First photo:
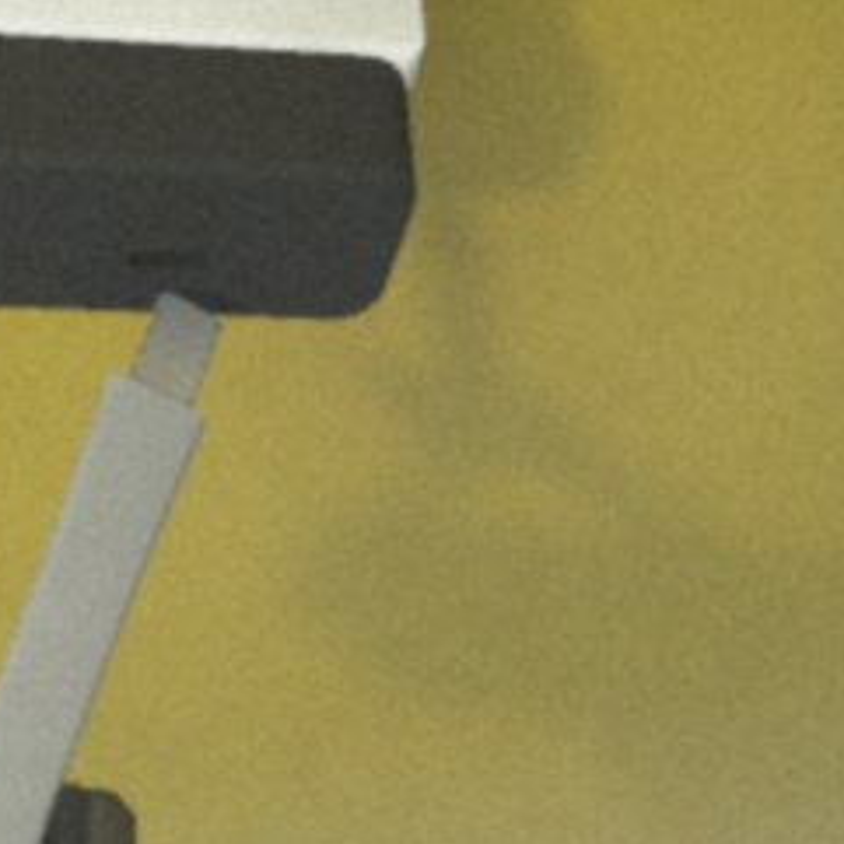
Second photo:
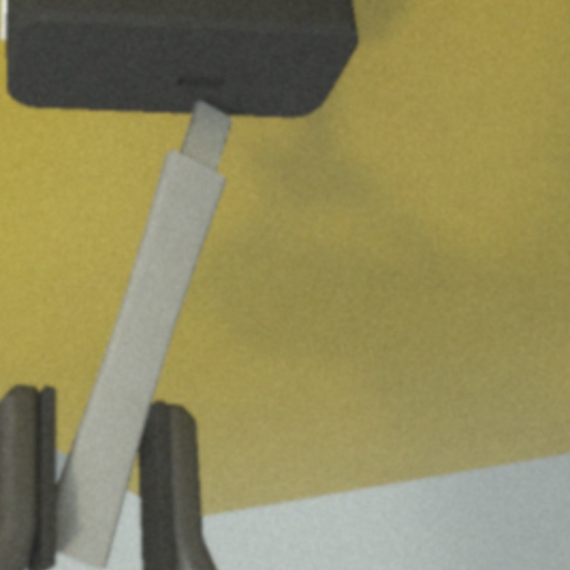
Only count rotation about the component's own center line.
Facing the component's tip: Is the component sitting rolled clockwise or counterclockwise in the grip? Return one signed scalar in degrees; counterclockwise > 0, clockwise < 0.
-1
